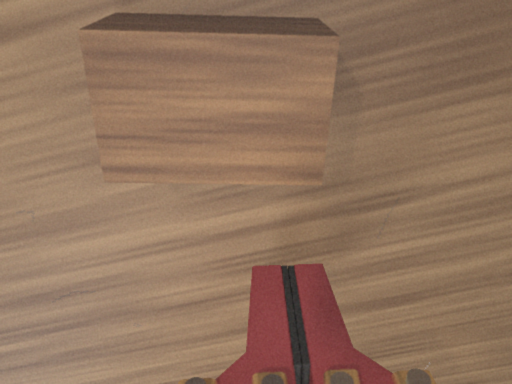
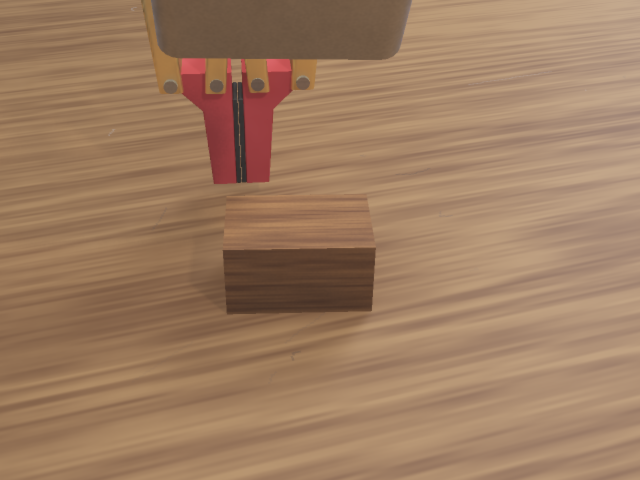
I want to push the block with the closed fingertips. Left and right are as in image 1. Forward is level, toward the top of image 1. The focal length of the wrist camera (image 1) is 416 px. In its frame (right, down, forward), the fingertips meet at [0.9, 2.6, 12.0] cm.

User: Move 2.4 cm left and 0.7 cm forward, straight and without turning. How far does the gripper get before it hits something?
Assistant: All the way

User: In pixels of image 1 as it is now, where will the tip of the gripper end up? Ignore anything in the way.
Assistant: [202, 265]

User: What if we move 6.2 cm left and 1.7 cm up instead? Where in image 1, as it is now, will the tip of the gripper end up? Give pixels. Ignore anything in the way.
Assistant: [46, 333]

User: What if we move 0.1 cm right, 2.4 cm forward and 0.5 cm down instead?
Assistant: [291, 202]

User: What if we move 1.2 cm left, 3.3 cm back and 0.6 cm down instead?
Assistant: [246, 346]

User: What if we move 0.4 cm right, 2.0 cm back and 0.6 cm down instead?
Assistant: [295, 318]
